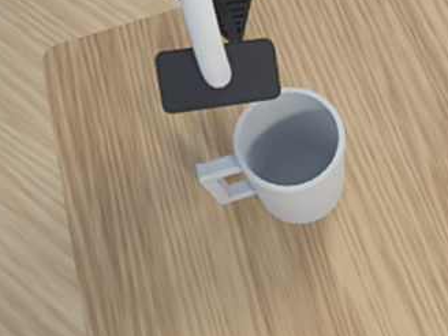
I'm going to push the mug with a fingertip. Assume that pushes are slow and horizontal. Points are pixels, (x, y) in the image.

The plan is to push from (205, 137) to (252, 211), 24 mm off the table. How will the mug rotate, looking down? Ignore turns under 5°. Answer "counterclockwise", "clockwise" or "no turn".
counterclockwise
